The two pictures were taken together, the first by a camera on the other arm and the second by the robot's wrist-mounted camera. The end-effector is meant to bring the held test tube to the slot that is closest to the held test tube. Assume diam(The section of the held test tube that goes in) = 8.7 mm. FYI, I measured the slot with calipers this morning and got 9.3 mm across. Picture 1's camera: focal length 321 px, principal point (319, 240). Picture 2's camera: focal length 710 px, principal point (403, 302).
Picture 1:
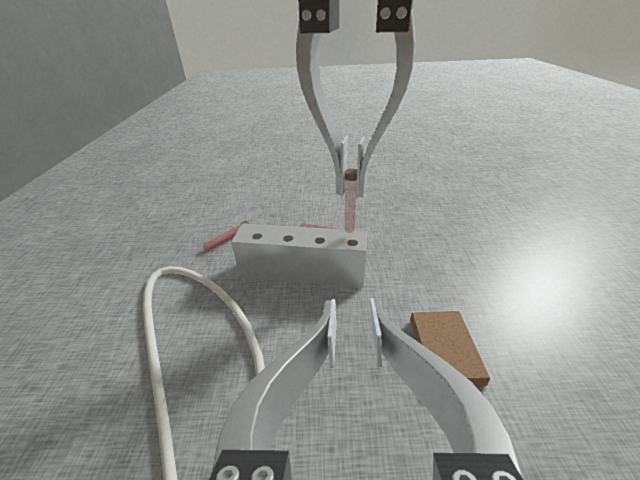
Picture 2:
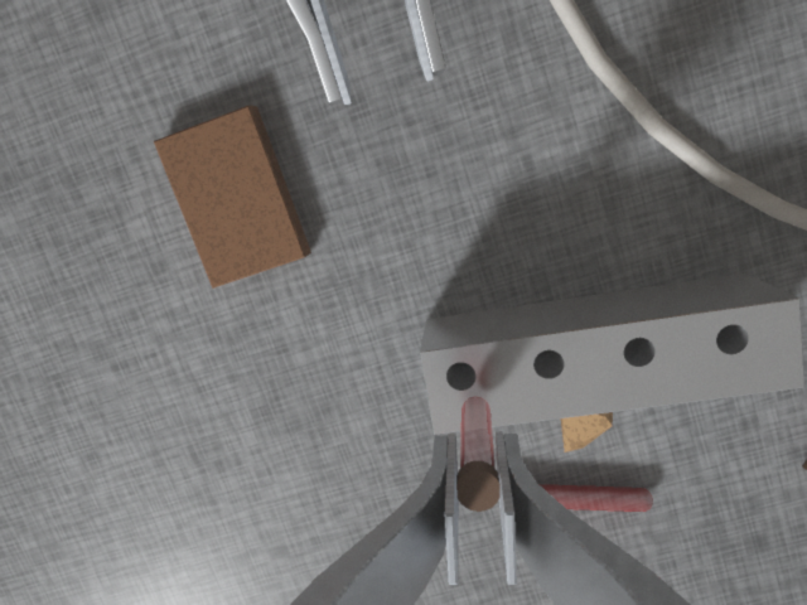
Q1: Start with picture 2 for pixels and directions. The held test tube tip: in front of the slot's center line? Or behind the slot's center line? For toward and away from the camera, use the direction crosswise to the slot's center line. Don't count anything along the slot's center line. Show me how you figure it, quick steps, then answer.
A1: Picture 2: leading end at (475, 405), slot at (461, 376)
Picture 1: leading end at (349, 232), slot at (352, 242)
Let g be the gap along the axis, d the offset away from picture 2's camera, and s the offset to the right in picture 2
s ≈ 4.3 mm
In picture 2 it looks 8.9 mm out along the axis: 0.32 g + 0.95 d - 0.03 s = 8.9
In picture 1 it looks 8.7 mm out along the axis: 0.79 g + 0.6 d + 0.11 s = 8.7
Solving: g = 4.3 mm, d = 8.1 mm
Answer: Behind
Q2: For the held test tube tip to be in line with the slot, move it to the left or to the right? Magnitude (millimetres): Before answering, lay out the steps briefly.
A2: Leading end at (475, 405), slot at (461, 376)
Gap along the axis ≈ 4.3 mm
Pushed straight in, it lands at (475, 400)
Its miss has a component of 13.9 px to the right
Scale that way ≈ 3.23 px/mm
Offset = 13.9 / 3.23 = 4.3 mm
Answer: 4.3 mm left
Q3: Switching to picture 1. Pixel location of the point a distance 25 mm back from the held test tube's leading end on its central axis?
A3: (350, 206)
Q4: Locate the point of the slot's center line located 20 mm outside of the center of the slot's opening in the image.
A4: (353, 222)
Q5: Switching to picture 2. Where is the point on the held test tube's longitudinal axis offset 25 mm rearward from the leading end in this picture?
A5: (476, 439)
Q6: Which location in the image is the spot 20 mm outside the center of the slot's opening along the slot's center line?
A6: (460, 399)
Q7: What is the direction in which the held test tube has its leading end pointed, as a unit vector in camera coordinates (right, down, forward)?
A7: [0.09, -0.22, 0.97]
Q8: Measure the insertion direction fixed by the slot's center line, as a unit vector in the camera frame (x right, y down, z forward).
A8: [0.08, -0.22, 0.97]
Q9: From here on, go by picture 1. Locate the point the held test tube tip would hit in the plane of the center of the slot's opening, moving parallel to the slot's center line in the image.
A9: (349, 236)
